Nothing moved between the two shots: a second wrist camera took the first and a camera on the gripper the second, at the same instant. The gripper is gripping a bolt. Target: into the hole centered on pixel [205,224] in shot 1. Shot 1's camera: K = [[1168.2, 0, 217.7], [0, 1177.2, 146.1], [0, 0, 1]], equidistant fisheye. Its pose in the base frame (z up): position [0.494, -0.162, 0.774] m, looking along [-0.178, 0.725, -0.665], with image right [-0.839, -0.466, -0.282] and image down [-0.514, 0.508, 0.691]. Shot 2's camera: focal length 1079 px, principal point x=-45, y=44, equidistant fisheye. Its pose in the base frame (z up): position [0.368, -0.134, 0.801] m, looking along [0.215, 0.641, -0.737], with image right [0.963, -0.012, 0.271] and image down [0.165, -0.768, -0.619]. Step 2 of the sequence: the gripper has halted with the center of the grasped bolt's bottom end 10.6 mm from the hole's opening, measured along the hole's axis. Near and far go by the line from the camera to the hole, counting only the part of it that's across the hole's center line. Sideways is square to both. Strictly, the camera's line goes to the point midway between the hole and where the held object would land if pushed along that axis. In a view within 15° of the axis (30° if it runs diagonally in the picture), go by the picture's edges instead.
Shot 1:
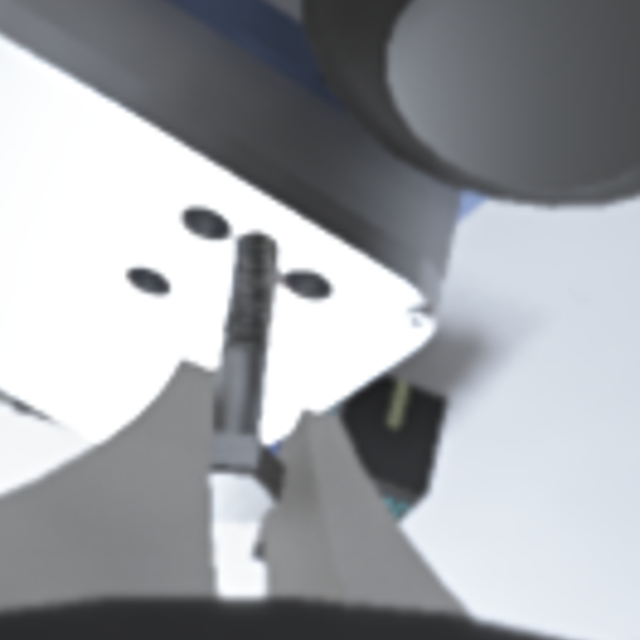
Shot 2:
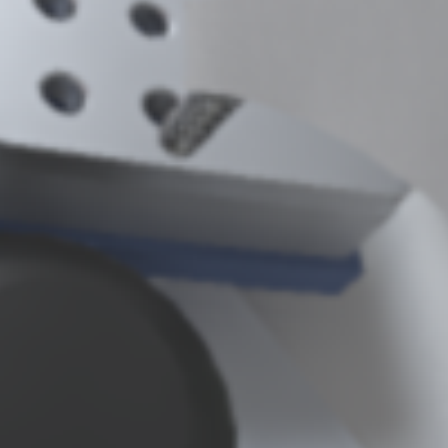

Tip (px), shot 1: x=257, y=245
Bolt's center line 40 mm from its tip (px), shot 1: x=231, y=455
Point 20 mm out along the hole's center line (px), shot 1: x=169, y=317
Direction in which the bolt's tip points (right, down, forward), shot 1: [0.11, -0.62, 0.78]
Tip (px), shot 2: x=177, y=139
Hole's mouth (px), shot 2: x=165, y=109
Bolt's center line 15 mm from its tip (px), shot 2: x=209, y=104
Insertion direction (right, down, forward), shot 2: [-0.27, 0.62, 0.74]
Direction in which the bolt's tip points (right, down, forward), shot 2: [-0.18, 0.46, 0.87]
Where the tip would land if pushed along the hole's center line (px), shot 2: x=152, y=171
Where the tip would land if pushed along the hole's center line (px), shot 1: x=274, y=195
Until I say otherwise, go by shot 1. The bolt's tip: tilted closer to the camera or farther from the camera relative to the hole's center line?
Farther
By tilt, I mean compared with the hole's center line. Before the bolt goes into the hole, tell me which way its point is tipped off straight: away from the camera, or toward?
Away
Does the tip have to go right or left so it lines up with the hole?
Left
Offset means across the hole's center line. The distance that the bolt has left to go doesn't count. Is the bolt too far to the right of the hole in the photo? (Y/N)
Y
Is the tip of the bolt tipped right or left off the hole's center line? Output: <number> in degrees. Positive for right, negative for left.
-8
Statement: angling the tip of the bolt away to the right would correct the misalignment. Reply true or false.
true
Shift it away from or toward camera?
Away
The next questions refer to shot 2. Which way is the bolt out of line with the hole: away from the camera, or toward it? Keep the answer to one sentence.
It is out of line toward the camera.
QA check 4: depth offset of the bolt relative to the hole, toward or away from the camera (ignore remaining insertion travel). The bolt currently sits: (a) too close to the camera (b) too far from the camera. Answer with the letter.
a
